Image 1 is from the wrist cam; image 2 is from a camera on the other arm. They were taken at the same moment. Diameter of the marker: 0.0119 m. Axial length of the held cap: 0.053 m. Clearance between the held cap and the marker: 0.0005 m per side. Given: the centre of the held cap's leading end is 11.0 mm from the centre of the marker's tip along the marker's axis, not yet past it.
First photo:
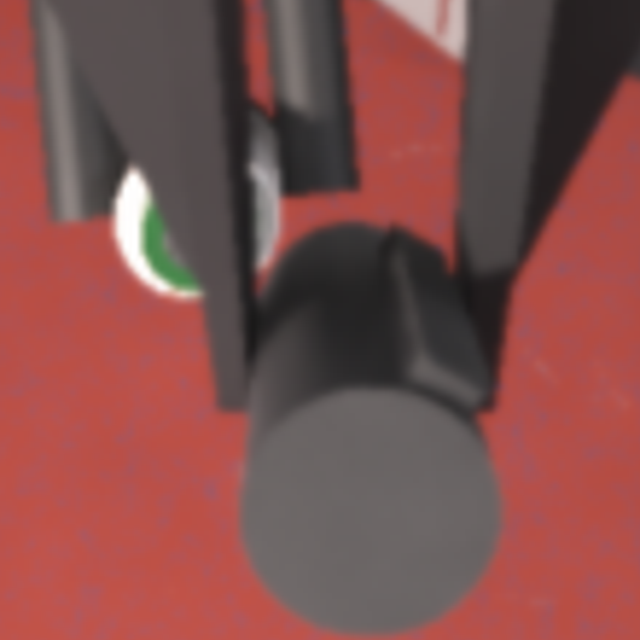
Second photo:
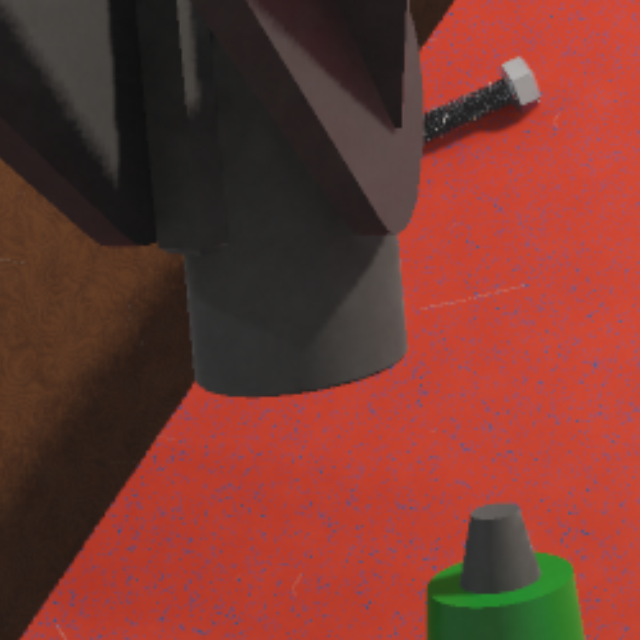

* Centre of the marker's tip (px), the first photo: [191, 252]
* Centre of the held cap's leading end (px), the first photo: [350, 309]
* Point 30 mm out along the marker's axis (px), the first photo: [171, 352]
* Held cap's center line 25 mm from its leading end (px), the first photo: [358, 387]
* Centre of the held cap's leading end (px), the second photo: [303, 365]
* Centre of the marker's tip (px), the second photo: [494, 511]
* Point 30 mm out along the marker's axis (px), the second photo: [460, 100]
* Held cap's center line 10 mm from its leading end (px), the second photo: [291, 234]
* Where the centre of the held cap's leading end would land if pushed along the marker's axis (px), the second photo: [314, 511]
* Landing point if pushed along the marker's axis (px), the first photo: [346, 275]

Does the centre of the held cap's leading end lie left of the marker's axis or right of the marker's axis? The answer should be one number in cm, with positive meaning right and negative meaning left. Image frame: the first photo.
+1.4

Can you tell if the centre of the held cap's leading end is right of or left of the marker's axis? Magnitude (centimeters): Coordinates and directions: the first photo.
1.4 cm right

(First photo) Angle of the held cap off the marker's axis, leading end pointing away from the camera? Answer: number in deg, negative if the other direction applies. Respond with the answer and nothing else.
+3

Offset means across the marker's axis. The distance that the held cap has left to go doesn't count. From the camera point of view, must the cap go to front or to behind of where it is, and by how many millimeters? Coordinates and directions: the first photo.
To front, 2 mm

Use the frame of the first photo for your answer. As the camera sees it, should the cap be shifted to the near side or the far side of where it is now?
the near side

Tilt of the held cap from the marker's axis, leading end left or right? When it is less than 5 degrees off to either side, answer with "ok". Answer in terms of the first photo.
ok
